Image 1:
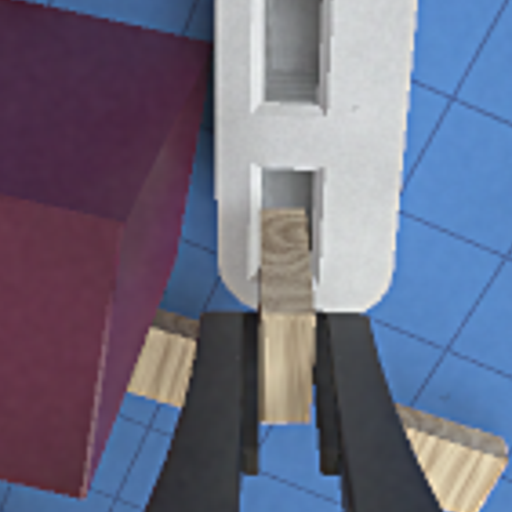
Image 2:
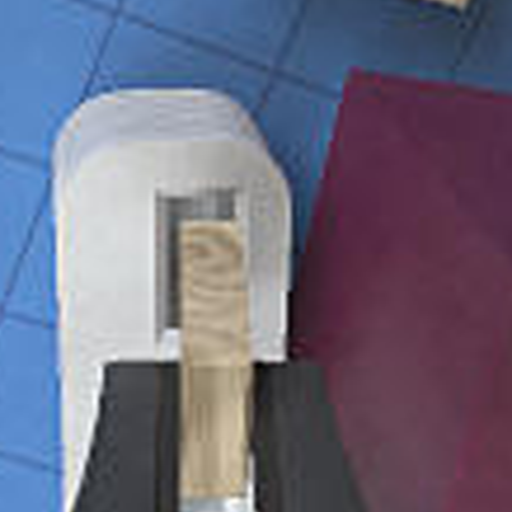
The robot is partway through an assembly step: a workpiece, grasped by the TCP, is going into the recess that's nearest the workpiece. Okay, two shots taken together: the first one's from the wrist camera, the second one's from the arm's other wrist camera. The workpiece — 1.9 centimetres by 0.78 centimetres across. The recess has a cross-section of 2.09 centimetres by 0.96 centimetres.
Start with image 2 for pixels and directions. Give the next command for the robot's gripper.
Swing the workpiece's back end 7° to the right, pivoting on its tip. Shift the workpiece 1.8 mm further from the camera. Then guide it straight in.
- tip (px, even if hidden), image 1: (281,255)
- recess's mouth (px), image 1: (285,225)
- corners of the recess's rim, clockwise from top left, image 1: (260,172), (314,175), (309,276), (258,272)
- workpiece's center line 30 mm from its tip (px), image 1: (285,347)
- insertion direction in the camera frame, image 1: [0.13, -0.49, 0.86]
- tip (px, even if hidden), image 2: (209,280)
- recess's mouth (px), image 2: (201,269)
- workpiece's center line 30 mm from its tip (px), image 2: (214,398)
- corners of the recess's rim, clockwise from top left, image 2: (168,202), (237,200), (232,332), (167,335)
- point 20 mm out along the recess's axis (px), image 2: (221,334)
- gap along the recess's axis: 7.9 mm
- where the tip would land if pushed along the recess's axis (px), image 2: (201,257)
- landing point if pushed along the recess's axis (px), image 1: (285,234)
